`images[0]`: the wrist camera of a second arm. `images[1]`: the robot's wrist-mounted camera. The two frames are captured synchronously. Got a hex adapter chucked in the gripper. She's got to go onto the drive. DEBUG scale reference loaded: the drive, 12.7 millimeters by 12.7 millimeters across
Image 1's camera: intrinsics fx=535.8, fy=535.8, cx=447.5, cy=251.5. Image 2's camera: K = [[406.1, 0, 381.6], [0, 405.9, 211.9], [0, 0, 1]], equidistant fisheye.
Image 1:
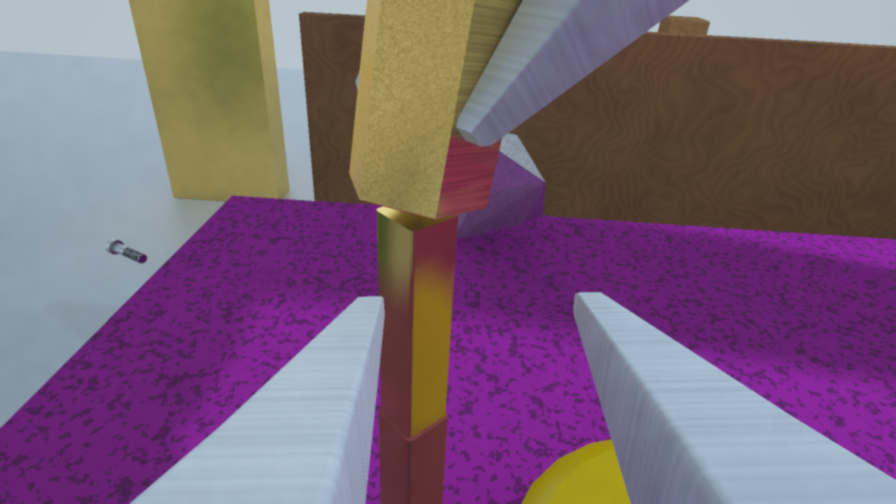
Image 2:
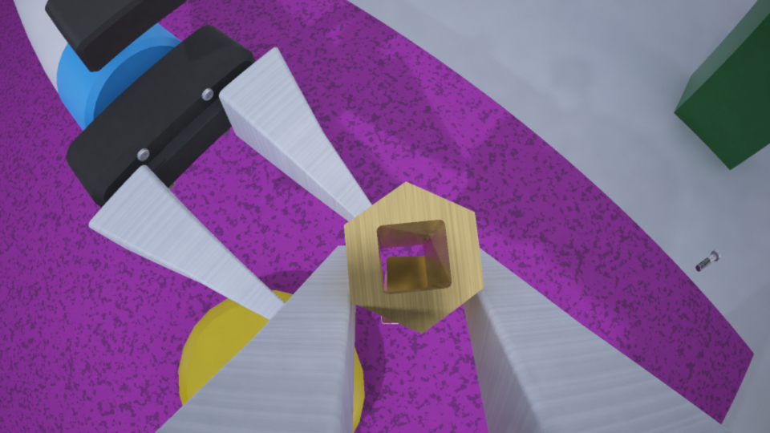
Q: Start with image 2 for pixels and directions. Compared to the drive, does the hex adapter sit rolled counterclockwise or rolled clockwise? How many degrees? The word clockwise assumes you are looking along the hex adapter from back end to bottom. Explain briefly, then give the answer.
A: Across its bottom, its midline runs from (399, 223) to (408, 313)
Matched to the drive, that would run from (402, 223) to (405, 313)
So it's rolled about 4° counterclockwise
So: 4° counterclockwise

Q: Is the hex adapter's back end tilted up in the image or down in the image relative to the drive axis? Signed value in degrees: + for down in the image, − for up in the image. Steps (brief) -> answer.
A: Bottom at (403, 268)
30 mm back along its center line: (409, 261)
If it were straight, that would be at (411, 242)
The difference has a component of 19.3 px down in the image
At about 4.28 px/mm, that's 19.3 / 4.28 = 4.5 mm
Its back end leans asin(4.5 / 30) = 9° that way, so its bottom points up in the image
So: 9

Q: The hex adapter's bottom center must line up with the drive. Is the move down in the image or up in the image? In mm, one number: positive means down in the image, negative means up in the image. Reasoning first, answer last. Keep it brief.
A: Bottom at (403, 268), drive at (407, 276)
Gap along the axis ≈ 5.6 mm
Pushed straight on, it lands at (402, 271)
Its miss has a component of 4.3 px up in the image
Scale that way ≈ 3.14 px/mm
Offset = 4.3 / 3.14 = 1.4 mm
So: 1.4

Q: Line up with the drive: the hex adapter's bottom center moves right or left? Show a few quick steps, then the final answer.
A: Bottom at (403, 268), drive at (407, 276)
Gap along the axis ≈ 5.6 mm
Pushed straight on, it lands at (402, 271)
Its miss has a component of 4.4 px left
Scale that way ≈ 3.2 px/mm
Offset = 4.4 / 3.2 = 1.4 mm
So: Right
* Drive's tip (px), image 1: (417, 212)
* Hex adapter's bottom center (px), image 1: (416, 191)
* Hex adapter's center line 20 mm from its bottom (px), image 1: (432, 90)
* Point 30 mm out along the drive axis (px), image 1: (420, 63)
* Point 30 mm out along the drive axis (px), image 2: (415, 253)
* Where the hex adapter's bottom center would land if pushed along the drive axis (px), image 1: (416, 216)

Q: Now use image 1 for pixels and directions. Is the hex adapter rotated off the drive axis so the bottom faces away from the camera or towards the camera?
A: Towards

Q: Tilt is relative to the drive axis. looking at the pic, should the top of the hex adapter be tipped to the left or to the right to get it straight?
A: left
